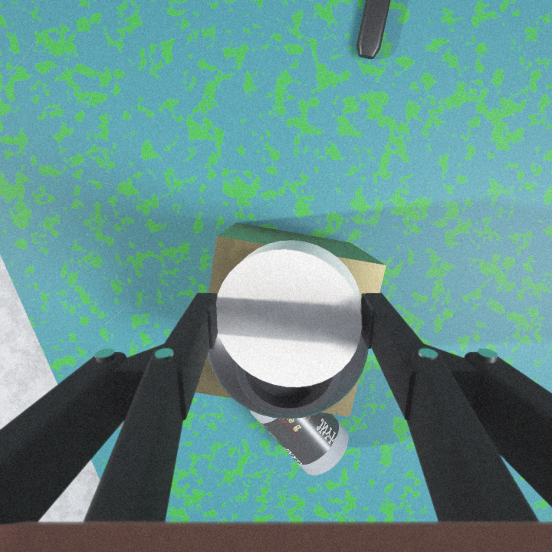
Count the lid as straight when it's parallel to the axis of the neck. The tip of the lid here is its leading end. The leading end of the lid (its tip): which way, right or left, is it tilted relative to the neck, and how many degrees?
Right, 12°

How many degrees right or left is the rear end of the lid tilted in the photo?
12° left.

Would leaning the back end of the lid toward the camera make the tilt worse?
No

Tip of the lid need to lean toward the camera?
No

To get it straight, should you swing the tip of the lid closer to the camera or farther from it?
farther

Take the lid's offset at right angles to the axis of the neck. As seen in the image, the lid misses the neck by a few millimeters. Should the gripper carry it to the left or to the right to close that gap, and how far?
To the left, 4 mm

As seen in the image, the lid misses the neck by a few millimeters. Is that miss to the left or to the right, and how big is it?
To the right, 4 mm

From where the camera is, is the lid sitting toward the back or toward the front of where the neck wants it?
front

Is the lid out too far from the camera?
No
